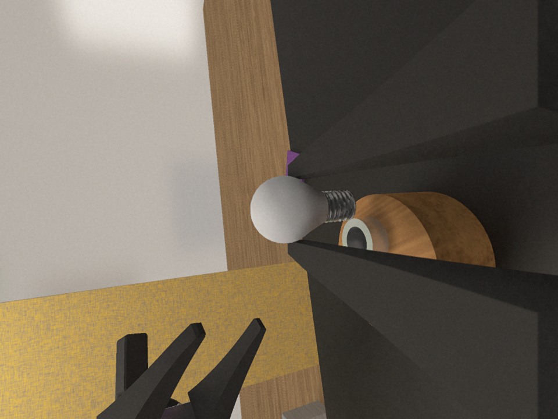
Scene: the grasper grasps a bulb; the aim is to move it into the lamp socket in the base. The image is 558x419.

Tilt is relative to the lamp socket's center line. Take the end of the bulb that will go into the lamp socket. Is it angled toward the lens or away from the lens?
Toward the lens

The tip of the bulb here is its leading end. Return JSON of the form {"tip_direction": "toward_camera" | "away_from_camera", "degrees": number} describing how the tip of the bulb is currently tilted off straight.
{"tip_direction": "toward_camera", "degrees": 2}

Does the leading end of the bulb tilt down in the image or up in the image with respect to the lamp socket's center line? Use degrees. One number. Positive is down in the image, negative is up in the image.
0

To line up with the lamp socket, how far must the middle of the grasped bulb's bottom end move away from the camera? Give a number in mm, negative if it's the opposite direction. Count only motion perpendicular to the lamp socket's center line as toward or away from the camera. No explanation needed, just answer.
3.1

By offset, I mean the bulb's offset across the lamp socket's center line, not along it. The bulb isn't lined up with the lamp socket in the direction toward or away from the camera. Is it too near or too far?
Too near

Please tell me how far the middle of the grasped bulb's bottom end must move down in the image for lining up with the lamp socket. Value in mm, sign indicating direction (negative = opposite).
20.7
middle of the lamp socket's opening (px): (356, 242)
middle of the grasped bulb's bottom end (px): (348, 205)
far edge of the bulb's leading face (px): (340, 206)
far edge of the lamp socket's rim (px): (346, 242)
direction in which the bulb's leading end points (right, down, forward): [0.94, -0.06, 0.34]
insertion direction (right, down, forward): [0.92, -0.06, 0.38]
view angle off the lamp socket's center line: 54°

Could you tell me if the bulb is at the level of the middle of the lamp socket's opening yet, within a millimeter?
no
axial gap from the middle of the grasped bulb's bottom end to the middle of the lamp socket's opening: 4.9 mm
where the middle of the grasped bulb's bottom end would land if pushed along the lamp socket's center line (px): (355, 204)
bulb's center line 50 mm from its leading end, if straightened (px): (260, 210)
